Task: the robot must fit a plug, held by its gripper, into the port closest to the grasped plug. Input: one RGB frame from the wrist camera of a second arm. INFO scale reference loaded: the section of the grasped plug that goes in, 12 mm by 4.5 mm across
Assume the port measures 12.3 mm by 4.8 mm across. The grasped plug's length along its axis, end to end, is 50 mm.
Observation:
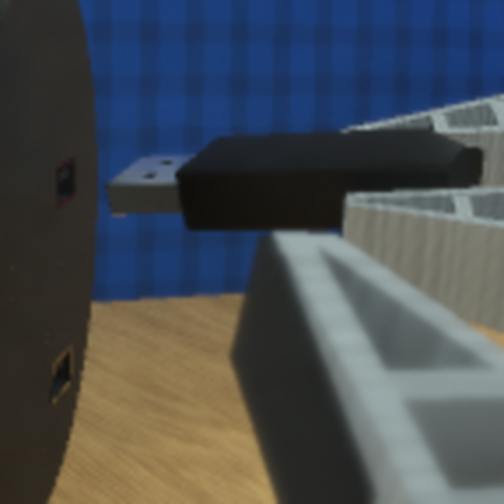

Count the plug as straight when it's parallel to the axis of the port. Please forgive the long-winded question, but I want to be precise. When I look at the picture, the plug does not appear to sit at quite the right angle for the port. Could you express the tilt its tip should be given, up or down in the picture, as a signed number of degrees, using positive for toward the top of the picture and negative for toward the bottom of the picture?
+4°
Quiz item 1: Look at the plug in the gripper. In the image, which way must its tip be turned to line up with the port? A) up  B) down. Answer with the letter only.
A
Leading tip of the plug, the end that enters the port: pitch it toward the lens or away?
Toward the lens
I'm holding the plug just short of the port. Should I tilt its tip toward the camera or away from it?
Toward the camera.
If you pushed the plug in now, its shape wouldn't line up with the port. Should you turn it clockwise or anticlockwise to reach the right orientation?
Turn it clockwise.
